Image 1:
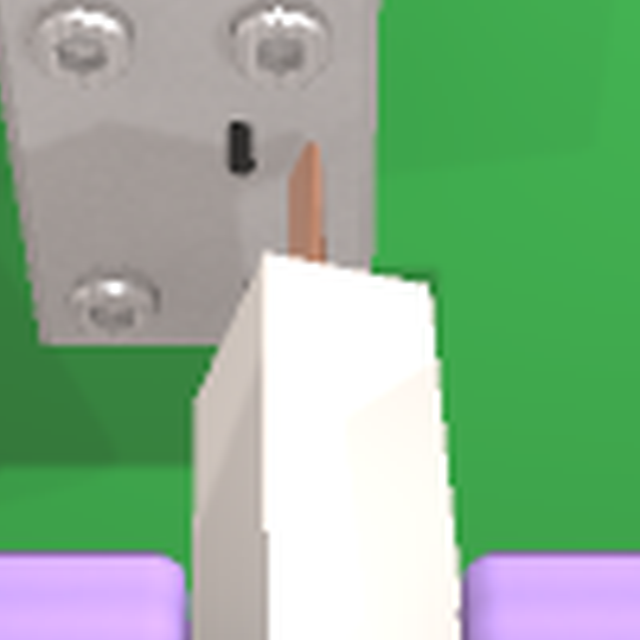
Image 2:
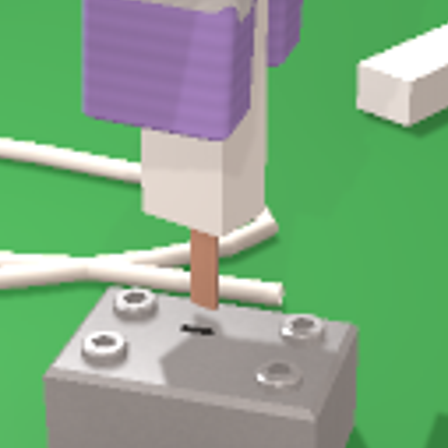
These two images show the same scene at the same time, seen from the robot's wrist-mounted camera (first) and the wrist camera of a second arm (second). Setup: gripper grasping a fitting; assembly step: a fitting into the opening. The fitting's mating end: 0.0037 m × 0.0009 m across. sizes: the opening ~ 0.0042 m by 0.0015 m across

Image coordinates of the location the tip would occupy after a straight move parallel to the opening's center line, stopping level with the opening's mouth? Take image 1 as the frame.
(304, 146)
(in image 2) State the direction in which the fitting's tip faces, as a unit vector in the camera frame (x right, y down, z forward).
[-0.02, 0.87, 0.48]
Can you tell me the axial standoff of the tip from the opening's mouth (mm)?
1.4 mm
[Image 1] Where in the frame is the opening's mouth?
(240, 149)
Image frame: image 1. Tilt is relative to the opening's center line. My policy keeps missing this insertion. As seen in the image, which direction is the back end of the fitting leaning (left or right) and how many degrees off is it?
Right, 2 degrees
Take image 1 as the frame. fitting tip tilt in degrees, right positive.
-2
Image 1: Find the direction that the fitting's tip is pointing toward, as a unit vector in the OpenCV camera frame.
[-0.03, -0.64, 0.77]
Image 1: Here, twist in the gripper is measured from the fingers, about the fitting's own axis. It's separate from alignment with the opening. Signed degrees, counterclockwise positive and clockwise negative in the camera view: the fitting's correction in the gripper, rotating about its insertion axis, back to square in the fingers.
19°
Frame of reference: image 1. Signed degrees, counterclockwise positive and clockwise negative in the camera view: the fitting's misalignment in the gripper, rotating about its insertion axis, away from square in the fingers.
-19°
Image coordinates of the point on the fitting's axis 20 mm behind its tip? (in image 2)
(203, 148)
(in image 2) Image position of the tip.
(204, 305)
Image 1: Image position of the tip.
(303, 164)
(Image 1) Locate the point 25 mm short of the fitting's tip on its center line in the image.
(317, 579)
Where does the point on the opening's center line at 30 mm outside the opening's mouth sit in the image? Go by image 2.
(192, 91)
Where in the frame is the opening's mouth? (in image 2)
(196, 330)
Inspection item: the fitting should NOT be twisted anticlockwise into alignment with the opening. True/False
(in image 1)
False
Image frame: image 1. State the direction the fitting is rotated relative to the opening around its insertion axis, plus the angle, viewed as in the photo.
clockwise, 19°
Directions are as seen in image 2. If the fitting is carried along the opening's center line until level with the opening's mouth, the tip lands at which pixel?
(204, 315)
